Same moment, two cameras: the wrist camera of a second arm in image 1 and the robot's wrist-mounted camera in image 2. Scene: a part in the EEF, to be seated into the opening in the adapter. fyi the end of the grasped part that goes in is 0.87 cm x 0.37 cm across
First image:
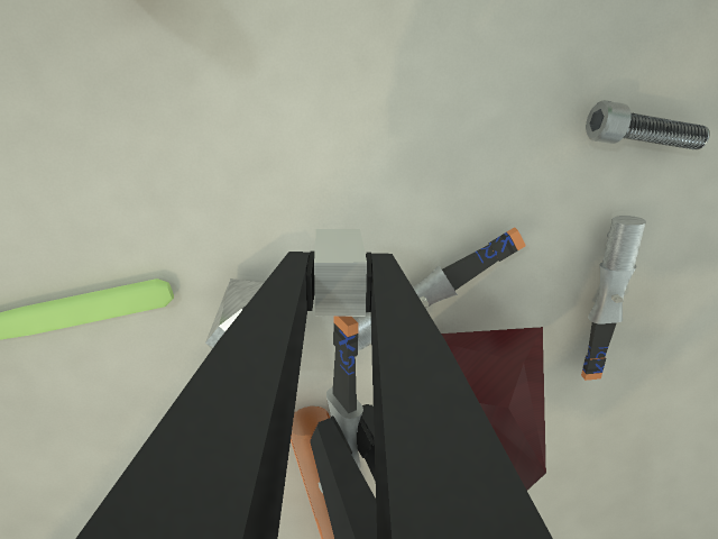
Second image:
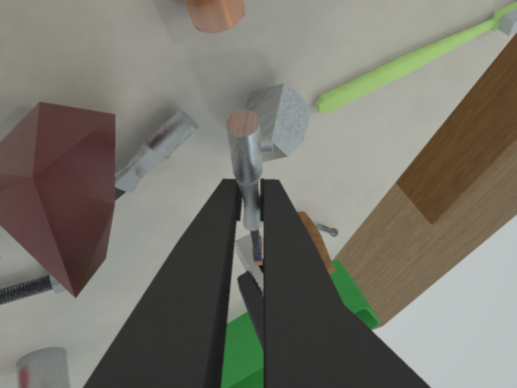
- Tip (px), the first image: (345, 317)
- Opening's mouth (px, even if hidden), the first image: (341, 299)
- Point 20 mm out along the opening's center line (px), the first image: (341, 357)
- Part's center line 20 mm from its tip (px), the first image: (345, 367)
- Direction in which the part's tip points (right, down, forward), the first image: [0.03, -0.86, -0.51]
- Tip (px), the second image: (258, 257)
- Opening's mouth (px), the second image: (261, 264)
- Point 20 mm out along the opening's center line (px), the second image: (262, 248)
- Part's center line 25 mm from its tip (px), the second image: (255, 228)
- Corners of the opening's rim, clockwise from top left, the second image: (254, 258), (261, 255), (269, 270), (262, 273)
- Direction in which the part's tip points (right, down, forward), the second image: [0.06, 0.64, 0.76]
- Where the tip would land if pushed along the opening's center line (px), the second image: (258, 263)
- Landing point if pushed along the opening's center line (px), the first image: (346, 296)

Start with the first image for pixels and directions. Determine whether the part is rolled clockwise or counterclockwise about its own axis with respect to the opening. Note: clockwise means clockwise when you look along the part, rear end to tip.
Clockwise

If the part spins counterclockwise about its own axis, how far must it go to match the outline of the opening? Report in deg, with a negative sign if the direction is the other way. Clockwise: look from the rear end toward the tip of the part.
29

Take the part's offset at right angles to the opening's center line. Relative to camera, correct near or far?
Near

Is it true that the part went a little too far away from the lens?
Yes

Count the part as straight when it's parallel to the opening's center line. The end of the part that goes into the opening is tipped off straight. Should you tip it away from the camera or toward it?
away

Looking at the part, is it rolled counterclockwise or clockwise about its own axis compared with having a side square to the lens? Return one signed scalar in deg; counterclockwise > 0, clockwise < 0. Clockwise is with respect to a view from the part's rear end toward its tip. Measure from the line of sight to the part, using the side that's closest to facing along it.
-32

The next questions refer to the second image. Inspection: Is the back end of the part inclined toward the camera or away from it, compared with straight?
The back end is inclined 8° away from the camera.

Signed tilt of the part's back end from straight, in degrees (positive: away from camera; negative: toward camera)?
+8°

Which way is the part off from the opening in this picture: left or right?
left

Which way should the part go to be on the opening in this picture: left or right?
right
